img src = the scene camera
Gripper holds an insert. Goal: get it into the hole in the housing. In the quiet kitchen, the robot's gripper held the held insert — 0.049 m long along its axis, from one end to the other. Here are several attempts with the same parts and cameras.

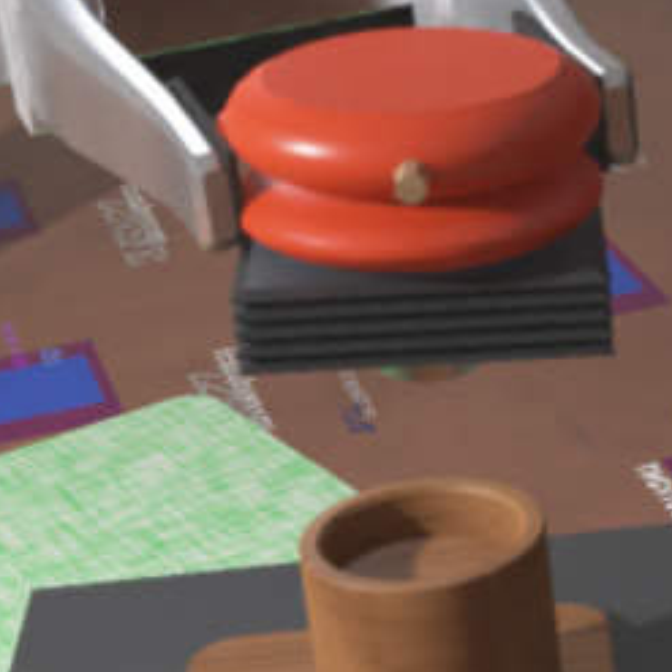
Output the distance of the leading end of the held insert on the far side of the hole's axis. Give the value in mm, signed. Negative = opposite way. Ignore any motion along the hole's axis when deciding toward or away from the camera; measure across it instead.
5.8

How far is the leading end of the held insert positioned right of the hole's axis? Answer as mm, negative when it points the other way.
5.1

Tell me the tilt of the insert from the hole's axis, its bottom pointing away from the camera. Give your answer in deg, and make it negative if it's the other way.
-1
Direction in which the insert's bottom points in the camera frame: [0.03, 0.90, 0.43]
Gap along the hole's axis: 26.5 mm

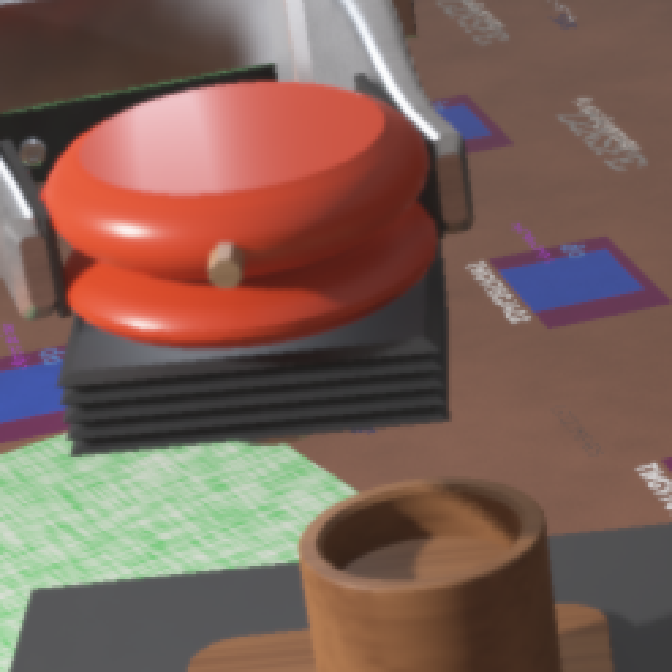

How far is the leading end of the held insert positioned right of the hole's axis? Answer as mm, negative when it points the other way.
-20.6

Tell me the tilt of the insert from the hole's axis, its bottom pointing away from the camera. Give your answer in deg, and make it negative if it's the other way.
2
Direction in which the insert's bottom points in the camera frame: [0.07, 0.87, 0.49]
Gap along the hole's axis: 21.6 mm

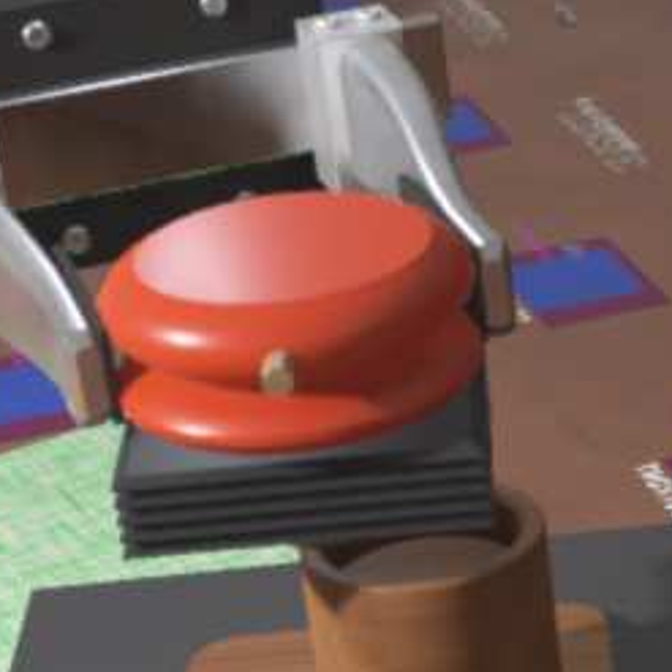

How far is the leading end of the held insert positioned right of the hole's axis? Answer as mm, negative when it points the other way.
-15.8

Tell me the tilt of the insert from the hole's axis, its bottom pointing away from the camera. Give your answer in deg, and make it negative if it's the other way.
0
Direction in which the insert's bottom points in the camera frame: [0.07, 0.89, 0.46]
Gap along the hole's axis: 3.0 mm

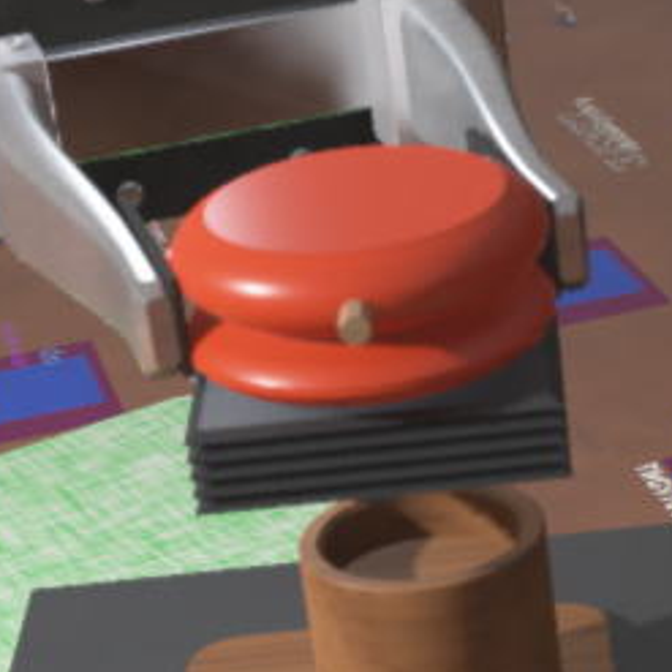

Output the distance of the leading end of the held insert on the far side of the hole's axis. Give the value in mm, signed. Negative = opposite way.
-3.7

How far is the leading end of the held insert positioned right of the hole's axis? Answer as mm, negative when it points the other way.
-3.3

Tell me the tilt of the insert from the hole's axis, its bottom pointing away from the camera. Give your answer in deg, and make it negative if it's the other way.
0
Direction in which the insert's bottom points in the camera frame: [0.08, 0.89, 0.45]
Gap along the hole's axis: 10.7 mm
